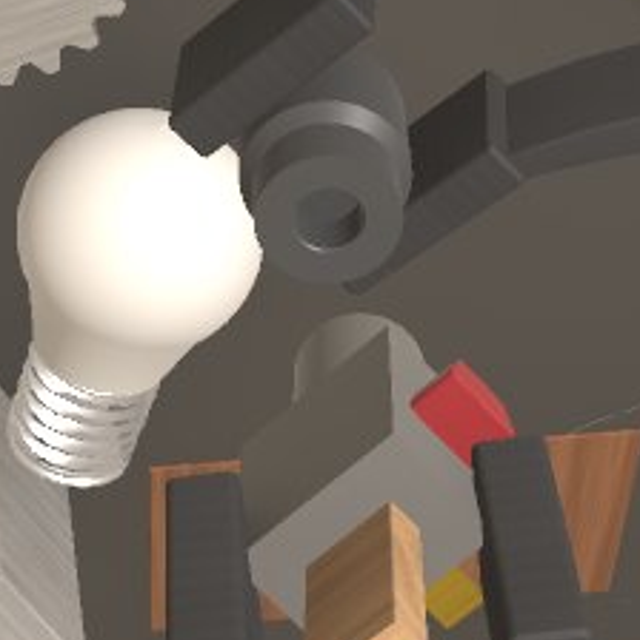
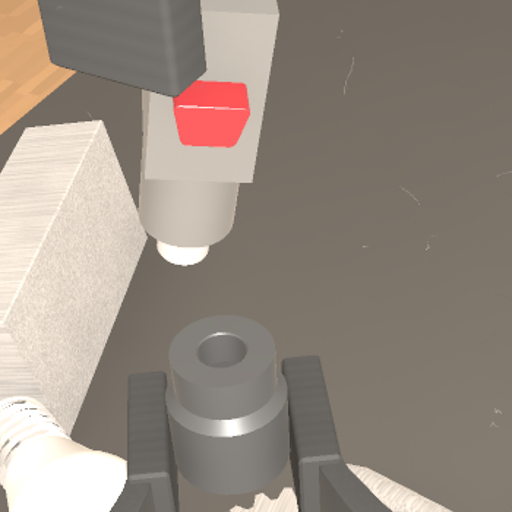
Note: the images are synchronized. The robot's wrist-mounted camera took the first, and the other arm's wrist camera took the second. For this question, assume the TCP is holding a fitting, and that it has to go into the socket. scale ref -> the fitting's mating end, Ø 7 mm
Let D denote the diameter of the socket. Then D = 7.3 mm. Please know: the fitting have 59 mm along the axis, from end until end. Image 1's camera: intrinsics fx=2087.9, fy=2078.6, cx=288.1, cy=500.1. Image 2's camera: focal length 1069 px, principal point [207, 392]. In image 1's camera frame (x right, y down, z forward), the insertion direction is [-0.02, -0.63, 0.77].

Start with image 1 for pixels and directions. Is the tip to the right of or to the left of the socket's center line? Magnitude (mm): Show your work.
Tip at [359, 349], socket at [328, 220]
Gap along the axis ≈ 18.9 mm
Pushed straight in, it lands at [350, 245]
Its miss has a component of 19.6 px right
Scale that way ≈ 9.53 px/mm
Offset = 19.6 / 9.53 = 2.1 mm
Answer: 2.1 mm right
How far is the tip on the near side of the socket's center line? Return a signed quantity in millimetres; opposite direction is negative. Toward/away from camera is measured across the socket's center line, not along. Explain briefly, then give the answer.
Image 1: tip at [359, 349], socket at [328, 220]
Image 2: tip at [182, 248], socket at [221, 349]
Let g be the gap along the axis, d the offset away from image 1's camera, and s the offset to the right in image 1
s ≈ 2.1 mm
In image 1 it looks 12.8 mm out along the axis: 0.53 g + 0.85 d - 0.01 s = 12.8
In image 2 it looks -3.9 mm across the axis (right is positive): -0.79 d - 0.62 s = -3.9
Solving: g = 18.9 mm, d = 3.3 mm
Answer: -3.3
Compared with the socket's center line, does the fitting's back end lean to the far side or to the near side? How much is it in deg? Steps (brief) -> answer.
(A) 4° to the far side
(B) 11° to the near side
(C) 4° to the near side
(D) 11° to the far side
If it were straight, the fitting would be seen about 35° from end-on
It's seen about 24° from end-on
Its back end leans 35 - 24 = 11° to the near side, so its tip points to the far side
Answer: B
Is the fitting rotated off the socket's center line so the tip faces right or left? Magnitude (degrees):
2° right
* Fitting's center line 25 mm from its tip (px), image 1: [361, 464]
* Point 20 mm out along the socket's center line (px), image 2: [210, 240]
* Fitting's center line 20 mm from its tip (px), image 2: [195, 125]
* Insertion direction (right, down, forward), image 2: [0.08, 0.71, 0.70]
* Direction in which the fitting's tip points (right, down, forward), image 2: [-0.10, 0.64, 0.76]
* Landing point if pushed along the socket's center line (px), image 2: [195, 350]
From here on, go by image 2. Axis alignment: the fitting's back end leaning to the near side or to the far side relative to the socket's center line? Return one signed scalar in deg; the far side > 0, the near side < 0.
-6
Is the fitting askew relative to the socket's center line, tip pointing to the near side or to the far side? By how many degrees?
6° to the far side
